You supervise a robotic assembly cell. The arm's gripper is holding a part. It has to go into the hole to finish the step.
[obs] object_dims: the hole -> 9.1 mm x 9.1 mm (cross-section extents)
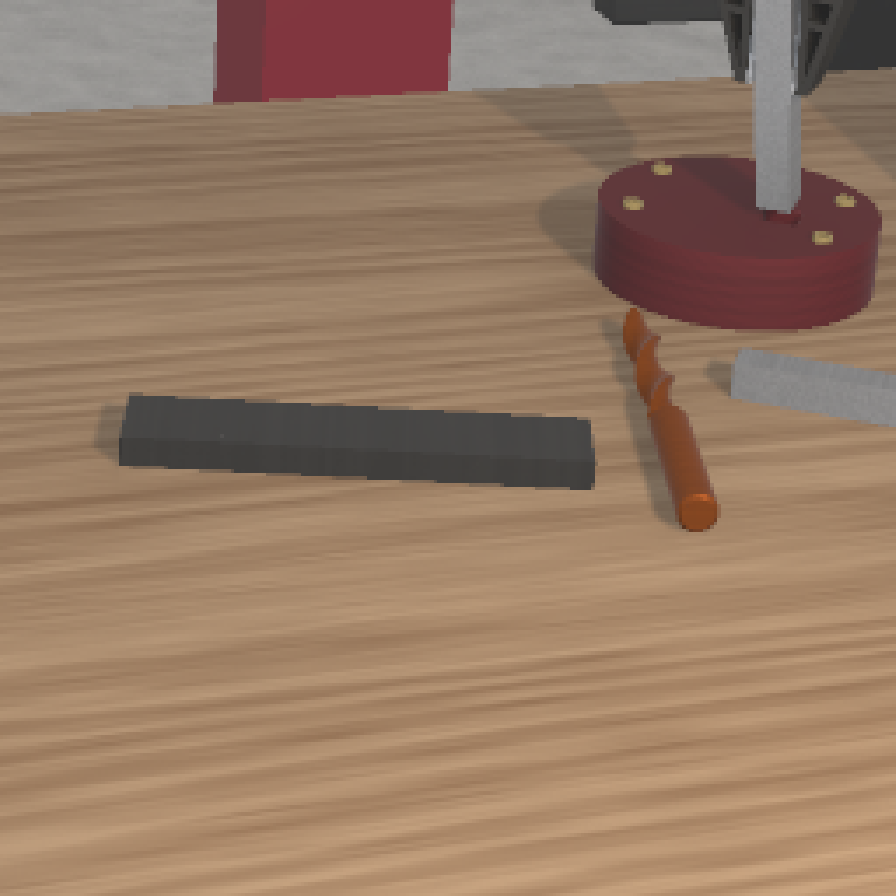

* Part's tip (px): (778, 201)
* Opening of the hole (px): (781, 215)
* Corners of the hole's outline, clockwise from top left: (767, 206), (803, 213), (795, 225), (758, 218)
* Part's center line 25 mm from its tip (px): (778, 112)
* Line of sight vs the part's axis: 59°
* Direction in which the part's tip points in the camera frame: [0.06, 0.87, 0.49]
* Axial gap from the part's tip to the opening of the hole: 3.8 mm
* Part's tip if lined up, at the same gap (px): (782, 201)
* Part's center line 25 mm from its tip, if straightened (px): (789, 104)
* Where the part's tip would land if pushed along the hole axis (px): (777, 216)
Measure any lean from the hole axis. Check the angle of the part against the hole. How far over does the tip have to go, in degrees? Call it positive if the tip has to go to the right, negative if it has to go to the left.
-5°
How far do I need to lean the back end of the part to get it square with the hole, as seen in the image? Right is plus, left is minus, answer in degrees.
5°
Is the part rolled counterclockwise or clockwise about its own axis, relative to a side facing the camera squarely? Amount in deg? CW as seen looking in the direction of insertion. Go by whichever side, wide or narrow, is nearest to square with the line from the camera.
Hard to tell from this view: probably between 53° clockwise and 8° clockwise. A closer look or another angle would help.
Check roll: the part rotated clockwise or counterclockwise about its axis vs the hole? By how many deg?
Unclear from this view: somewhere between 38° clockwise and 7° counterclockwise. A closer look or another angle would help.
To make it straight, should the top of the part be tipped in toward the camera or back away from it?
It should be tipped 11 degrees back away from the camera.
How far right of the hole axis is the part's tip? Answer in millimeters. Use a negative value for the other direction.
-1.0
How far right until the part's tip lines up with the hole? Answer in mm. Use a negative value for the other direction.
1.0
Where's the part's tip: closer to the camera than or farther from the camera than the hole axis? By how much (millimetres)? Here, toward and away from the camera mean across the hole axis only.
Can't tell exactly from this view: probably between 10.0 mm closer and 1.0 mm farther. I'd look again from closer, or from another side.
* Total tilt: 12°
